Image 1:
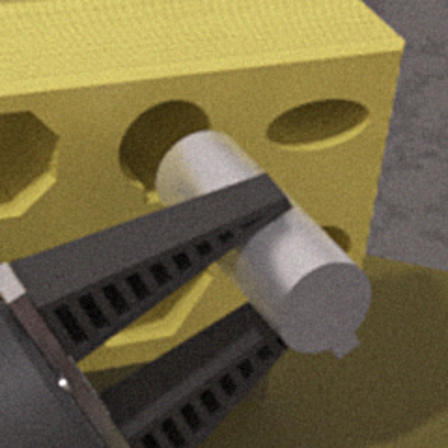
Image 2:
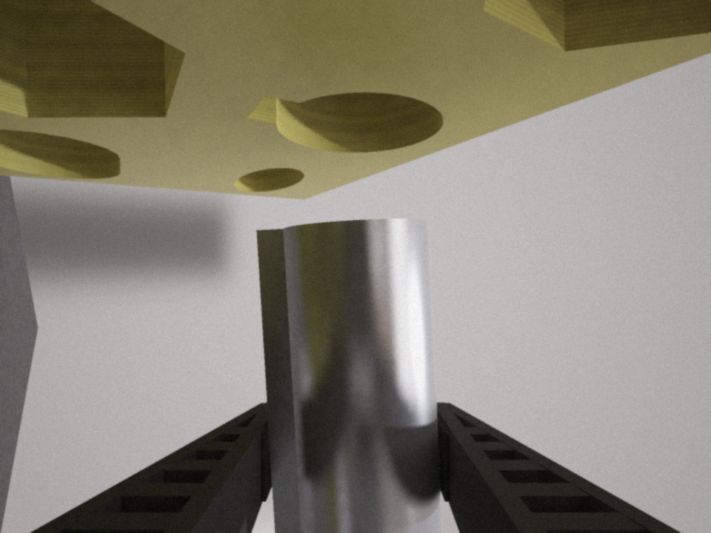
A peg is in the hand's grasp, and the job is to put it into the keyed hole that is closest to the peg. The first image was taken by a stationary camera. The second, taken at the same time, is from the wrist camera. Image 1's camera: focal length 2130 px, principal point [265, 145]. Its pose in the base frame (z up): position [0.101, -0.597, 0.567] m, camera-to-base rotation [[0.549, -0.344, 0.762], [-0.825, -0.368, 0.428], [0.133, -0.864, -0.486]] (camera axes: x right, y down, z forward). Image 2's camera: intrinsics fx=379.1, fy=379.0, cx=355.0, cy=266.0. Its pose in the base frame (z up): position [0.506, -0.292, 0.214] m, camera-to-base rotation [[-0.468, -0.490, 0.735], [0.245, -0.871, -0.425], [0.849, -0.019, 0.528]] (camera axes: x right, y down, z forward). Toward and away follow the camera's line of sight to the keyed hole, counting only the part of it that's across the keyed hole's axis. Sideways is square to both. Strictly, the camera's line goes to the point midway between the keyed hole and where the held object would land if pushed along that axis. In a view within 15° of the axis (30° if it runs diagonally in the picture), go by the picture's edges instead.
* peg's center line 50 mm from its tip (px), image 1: [277, 257]

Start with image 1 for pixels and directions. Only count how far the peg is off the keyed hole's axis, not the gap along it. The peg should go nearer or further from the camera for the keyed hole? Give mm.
Nearer, 1.5 mm.

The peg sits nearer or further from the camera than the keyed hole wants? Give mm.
Further, 1.5 mm.
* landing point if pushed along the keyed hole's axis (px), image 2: [354, 133]
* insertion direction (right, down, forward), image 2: [-0.02, -1.00, -0.01]

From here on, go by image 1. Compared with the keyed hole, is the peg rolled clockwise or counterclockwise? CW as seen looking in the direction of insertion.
counterclockwise

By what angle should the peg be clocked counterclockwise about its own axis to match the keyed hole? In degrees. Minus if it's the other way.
-32
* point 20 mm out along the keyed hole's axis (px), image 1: [194, 178]

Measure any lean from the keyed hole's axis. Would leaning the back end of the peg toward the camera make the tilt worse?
Yes

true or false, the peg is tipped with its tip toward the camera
false
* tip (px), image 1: [199, 173]
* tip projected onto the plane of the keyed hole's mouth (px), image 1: [173, 143]
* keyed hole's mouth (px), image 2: [359, 128]
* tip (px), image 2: [355, 226]
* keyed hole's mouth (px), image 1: [165, 145]
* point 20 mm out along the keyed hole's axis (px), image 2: [361, 234]

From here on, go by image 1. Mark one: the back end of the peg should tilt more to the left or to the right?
left

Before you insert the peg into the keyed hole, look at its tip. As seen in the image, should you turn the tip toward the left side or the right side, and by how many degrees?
The right side, 2 degrees
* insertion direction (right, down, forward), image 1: [-0.45, -0.49, 0.75]
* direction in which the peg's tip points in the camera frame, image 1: [-0.46, -0.45, 0.77]
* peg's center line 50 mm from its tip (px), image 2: [368, 475]
